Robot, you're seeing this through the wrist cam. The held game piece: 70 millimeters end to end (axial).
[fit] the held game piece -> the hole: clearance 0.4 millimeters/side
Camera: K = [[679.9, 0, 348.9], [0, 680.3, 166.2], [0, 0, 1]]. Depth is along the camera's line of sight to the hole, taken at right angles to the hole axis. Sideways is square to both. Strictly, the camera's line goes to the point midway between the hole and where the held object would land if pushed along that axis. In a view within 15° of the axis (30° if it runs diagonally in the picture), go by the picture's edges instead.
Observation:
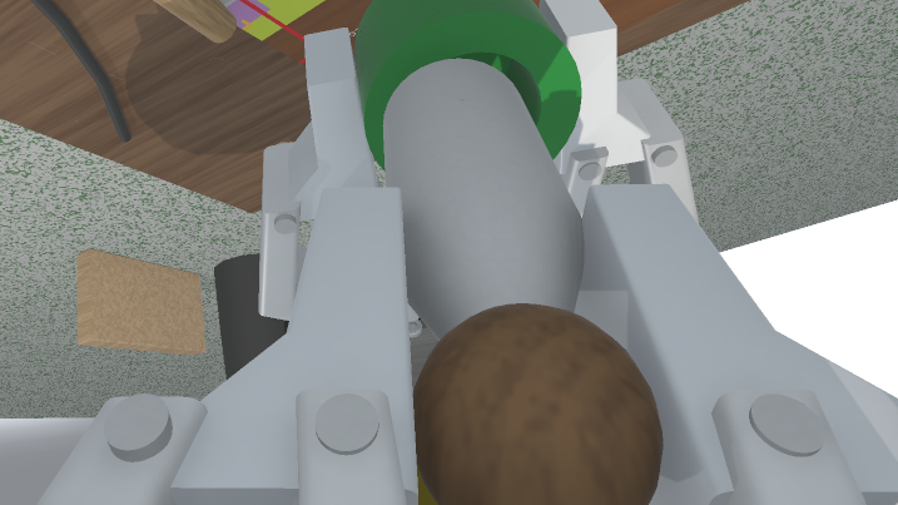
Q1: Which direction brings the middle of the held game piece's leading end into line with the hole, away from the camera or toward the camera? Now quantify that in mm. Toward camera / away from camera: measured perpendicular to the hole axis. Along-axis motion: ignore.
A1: Away, 3.7 mm

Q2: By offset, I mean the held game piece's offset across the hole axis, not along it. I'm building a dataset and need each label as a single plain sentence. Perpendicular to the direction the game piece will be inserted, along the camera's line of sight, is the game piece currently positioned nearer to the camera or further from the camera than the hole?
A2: It is positioned nearer to the camera.

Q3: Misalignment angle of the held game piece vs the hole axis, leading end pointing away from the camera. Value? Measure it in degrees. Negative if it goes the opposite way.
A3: 8

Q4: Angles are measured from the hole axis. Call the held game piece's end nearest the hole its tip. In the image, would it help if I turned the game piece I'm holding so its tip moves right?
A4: No
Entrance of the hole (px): x=472, y=115
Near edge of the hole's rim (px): x=452, y=58
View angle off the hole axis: 34°
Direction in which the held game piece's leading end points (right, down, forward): [0.02, -0.48, 0.88]
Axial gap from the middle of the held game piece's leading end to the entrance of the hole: 6.0 mm
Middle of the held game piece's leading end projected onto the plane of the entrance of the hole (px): x=446, y=105
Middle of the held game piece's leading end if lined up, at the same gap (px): x=480, y=133
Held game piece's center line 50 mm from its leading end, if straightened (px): x=543, y=381
